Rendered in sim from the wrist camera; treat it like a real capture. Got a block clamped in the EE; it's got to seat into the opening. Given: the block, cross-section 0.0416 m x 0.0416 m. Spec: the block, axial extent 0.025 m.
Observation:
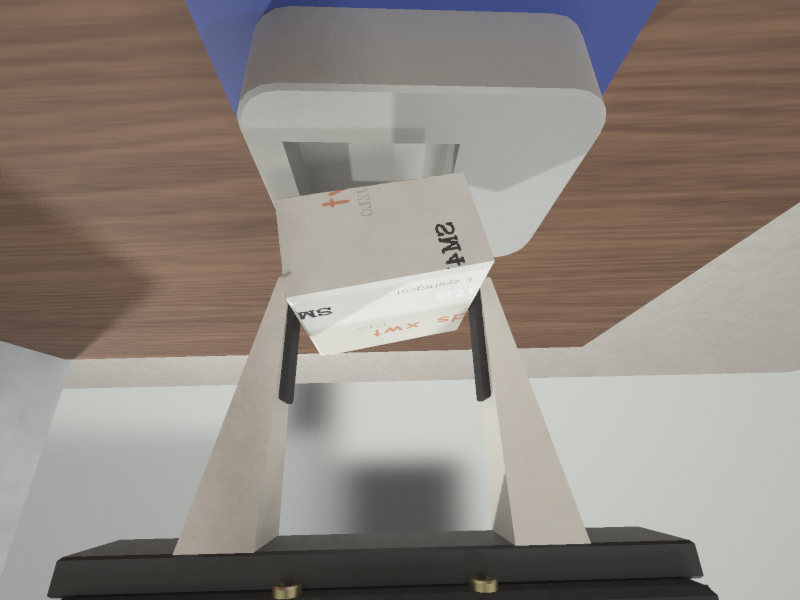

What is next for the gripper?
Swing the block's back end 11.2 deg to the left, pivoting on its leading end. Shift the block 8 mm away from the viewer. Then slide it straight in.
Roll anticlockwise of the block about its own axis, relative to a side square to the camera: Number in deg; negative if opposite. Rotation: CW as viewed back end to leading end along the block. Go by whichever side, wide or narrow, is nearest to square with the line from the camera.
-5.2
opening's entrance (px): [374, 199]
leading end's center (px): [373, 234]
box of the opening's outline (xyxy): [282, 141, 460, 239]
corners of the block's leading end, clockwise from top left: [279, 198], [457, 172], [436, 258], [312, 280]
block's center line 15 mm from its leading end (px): [384, 284]
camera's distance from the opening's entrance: 12.0 cm
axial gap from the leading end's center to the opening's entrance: 18 mm
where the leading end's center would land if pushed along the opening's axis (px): [374, 181]
